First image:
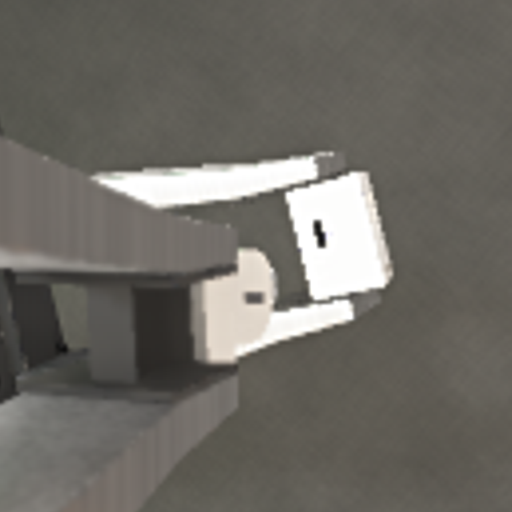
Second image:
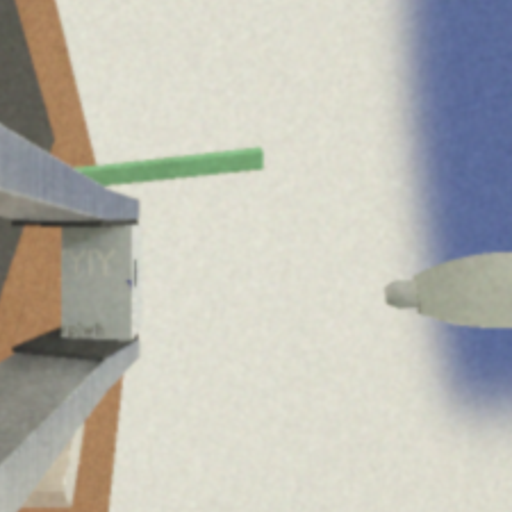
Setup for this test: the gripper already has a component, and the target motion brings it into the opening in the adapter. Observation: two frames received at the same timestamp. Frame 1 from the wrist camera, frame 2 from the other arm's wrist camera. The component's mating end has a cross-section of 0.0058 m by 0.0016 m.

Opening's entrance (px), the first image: (319, 234)
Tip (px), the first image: (274, 285)
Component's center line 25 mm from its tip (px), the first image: (228, 298)
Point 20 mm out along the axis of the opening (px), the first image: (303, 245)
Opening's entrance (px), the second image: (135, 273)
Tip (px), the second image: (384, 295)
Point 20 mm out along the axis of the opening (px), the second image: (224, 275)
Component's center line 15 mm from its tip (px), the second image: (463, 292)
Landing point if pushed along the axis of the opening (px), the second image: (135, 288)
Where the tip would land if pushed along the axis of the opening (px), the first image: (323, 249)

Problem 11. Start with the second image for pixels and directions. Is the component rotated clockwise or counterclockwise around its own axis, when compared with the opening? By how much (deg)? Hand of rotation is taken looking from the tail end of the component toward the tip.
Can't tell exactly from this view: probably between 32.0 degrees clockwise and 4.0 degrees counterclockwise. I'd look again from closer, or from another side.

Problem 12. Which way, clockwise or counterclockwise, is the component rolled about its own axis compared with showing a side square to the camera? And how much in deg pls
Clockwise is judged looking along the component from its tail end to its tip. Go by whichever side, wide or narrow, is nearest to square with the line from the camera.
Unclear from this view: probably between 14.0 degrees clockwise and 24.0 degrees counterclockwise. A closer look or another angle would help.

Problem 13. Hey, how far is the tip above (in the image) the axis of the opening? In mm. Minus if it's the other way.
-3.5

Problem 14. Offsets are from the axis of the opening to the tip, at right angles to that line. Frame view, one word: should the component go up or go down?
up

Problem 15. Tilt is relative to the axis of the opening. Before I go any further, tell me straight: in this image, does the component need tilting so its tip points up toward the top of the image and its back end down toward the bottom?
Yes

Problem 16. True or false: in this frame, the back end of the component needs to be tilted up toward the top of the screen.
False

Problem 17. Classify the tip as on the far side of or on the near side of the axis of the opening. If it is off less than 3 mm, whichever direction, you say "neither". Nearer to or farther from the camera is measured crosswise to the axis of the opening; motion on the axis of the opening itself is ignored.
neither

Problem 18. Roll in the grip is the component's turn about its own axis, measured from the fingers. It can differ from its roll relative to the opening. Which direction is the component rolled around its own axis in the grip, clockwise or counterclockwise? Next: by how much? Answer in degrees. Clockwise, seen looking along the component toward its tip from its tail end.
Can't tell exactly from this view: probably between 13.0 degrees clockwise and 23.0 degrees counterclockwise. A closer look or another angle would help.

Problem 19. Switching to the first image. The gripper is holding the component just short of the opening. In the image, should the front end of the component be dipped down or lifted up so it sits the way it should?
up

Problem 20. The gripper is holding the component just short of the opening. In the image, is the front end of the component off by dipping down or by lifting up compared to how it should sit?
down
